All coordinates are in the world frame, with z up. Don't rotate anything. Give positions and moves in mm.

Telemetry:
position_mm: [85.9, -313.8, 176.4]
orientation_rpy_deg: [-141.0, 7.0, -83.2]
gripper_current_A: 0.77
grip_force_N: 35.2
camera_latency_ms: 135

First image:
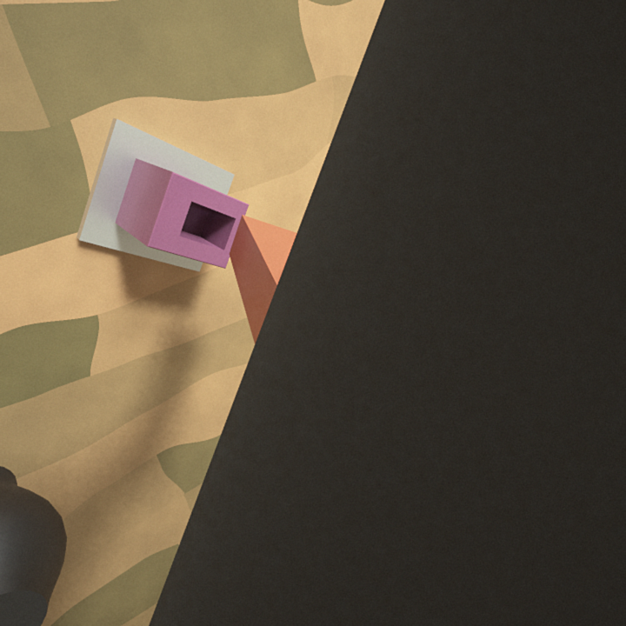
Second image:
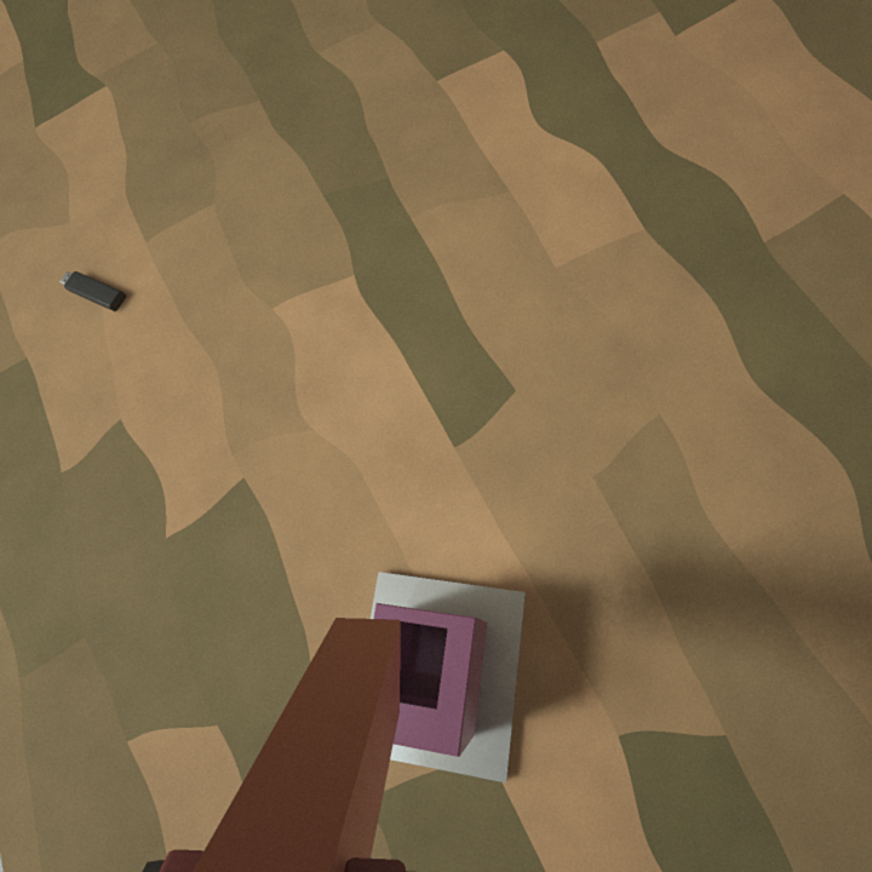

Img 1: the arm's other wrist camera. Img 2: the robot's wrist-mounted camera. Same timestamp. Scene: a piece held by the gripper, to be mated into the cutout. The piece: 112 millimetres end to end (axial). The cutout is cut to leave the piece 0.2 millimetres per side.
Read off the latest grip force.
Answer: 35.2 N
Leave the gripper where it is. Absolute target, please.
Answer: [85.9, -313.8, 176.4]
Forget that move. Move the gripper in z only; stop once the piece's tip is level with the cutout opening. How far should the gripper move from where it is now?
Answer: [0.0, 0.0, -49.5]
